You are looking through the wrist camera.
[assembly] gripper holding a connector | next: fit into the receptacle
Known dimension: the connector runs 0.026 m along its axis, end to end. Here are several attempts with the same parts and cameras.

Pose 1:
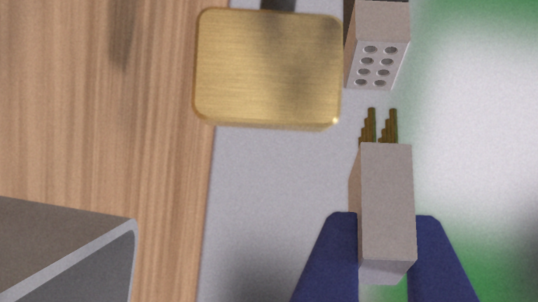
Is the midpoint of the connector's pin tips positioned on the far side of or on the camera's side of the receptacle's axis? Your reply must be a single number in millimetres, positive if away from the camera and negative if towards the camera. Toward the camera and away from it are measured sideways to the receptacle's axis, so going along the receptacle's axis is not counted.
0.0
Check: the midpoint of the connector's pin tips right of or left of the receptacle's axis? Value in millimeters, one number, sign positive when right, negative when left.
0.0
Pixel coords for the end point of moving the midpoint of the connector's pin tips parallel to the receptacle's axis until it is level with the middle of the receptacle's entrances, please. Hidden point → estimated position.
(375, 67)

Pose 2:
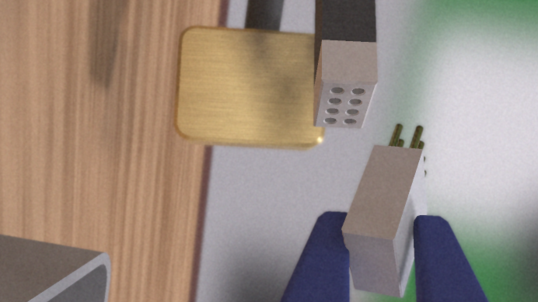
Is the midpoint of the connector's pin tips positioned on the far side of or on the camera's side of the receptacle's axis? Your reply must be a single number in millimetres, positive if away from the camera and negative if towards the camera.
5.9
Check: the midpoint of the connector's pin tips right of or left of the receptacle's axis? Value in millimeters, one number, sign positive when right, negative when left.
11.5
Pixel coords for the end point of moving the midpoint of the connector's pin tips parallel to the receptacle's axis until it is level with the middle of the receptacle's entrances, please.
(410, 120)

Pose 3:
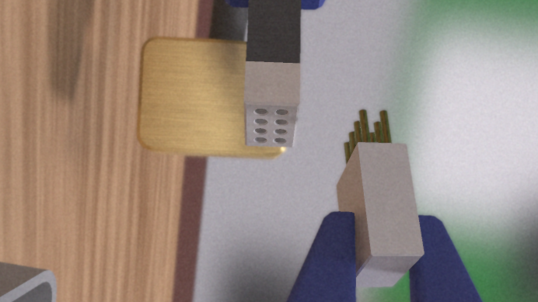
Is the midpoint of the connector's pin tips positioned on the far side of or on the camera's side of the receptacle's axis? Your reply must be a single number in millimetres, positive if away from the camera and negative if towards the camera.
-0.8
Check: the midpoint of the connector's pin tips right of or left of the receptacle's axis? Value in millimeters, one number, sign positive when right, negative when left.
16.2
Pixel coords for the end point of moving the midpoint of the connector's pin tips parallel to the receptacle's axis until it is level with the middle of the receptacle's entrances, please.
(364, 124)

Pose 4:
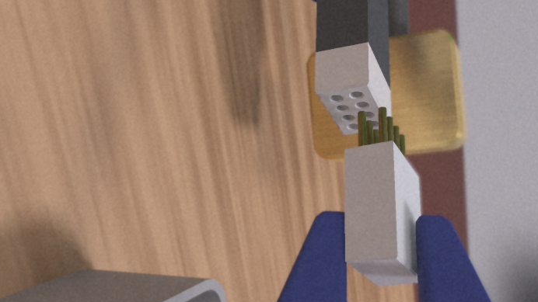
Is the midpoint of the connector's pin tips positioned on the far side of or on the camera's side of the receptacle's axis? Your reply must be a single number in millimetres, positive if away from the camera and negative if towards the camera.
-0.5
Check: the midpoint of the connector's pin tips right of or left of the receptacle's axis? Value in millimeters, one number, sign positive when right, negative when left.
4.5
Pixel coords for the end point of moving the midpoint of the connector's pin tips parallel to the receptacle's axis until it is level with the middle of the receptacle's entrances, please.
(381, 109)

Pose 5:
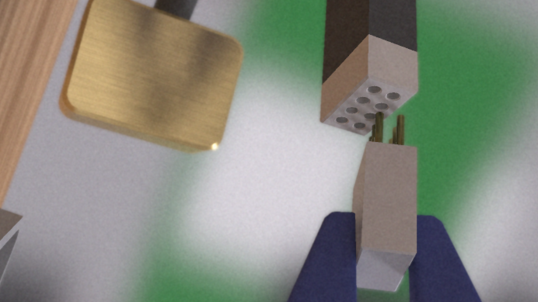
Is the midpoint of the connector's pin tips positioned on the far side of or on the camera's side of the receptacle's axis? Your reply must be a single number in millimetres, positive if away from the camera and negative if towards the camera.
6.7
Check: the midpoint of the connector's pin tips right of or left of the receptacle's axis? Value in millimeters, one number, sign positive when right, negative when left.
3.0
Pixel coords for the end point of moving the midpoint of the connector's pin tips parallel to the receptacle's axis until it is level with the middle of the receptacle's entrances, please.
(384, 130)

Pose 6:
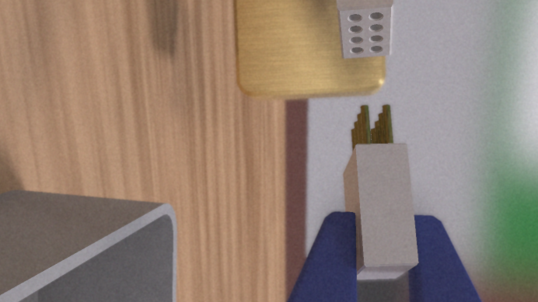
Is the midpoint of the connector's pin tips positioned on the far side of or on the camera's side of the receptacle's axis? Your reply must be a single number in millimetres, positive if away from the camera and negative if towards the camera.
0.3
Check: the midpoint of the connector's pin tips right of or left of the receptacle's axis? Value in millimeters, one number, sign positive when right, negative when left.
-0.1
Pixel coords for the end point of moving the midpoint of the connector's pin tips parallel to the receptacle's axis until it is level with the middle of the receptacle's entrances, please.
(365, 35)

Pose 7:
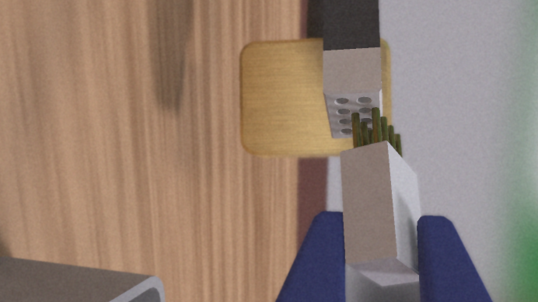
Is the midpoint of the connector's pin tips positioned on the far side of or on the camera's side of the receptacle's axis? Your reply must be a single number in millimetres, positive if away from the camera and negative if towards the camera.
2.5
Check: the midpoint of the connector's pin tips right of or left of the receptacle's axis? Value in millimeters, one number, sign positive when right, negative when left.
3.6
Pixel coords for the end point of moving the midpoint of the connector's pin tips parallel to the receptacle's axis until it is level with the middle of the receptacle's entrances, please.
(376, 123)
